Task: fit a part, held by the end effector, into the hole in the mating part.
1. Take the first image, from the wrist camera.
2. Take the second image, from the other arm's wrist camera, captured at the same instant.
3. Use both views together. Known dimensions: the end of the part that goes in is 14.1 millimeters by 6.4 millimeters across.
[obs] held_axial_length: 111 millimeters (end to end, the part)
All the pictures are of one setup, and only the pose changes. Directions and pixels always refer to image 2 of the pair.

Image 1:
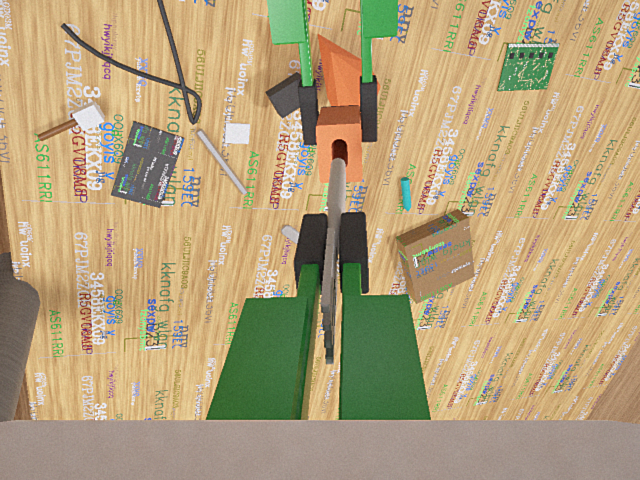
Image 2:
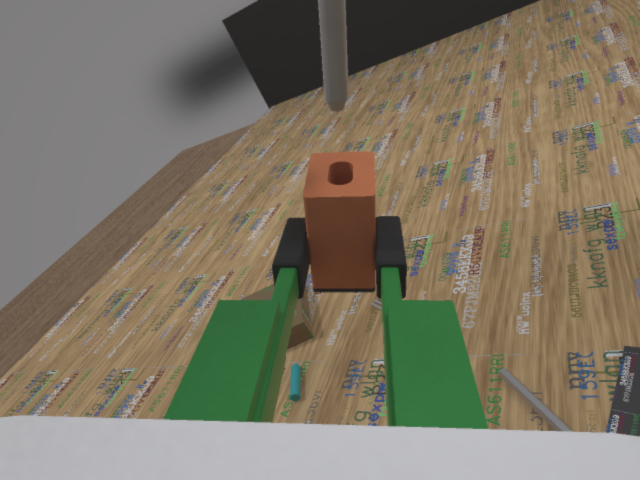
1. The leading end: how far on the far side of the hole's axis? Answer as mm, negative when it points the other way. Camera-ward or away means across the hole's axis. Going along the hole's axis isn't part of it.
0
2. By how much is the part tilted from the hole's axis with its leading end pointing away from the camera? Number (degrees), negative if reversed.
0.0
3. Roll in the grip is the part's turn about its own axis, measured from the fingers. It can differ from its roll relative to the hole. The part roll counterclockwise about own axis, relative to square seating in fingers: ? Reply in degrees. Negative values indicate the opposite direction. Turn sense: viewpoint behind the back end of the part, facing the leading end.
0.0
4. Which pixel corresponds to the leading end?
[337, 106]

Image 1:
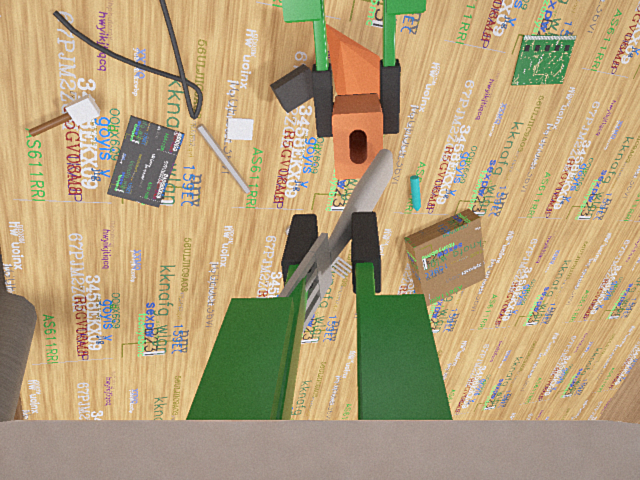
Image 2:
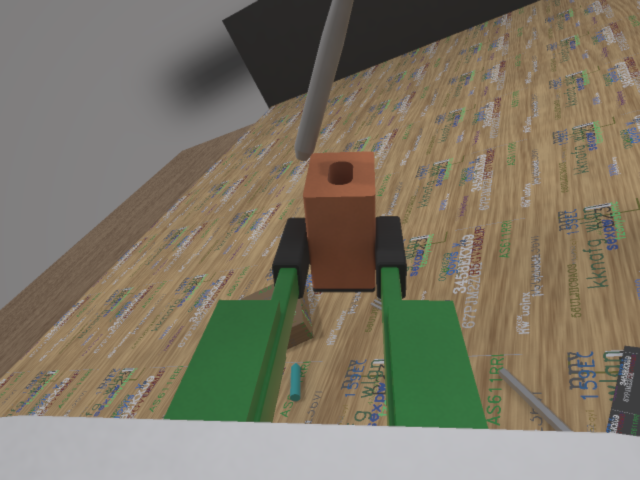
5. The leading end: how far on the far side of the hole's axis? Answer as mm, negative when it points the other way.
7
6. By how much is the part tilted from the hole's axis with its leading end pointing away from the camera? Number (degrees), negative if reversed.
-3.0
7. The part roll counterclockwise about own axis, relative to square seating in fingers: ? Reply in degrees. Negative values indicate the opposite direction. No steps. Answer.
0.8
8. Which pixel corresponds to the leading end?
[302, 155]

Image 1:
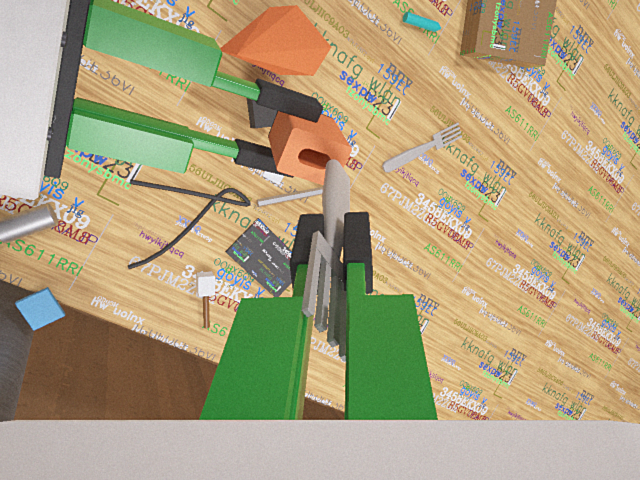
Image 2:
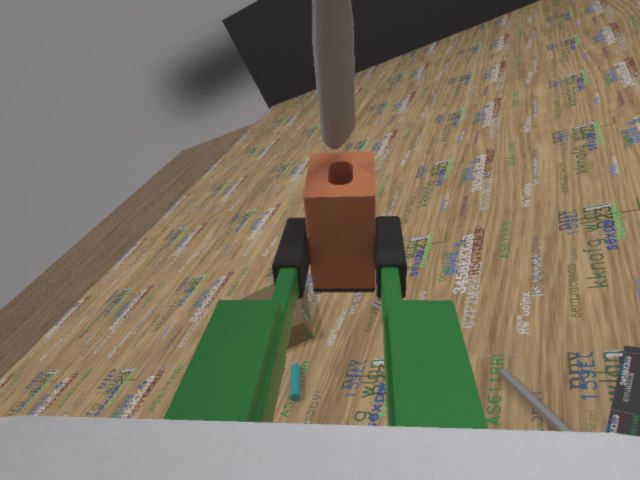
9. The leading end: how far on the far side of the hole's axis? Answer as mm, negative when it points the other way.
10
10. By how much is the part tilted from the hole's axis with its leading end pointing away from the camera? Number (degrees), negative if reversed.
15.6
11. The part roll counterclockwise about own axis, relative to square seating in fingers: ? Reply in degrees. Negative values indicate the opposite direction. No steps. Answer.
29.4
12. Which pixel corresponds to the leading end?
[339, 141]
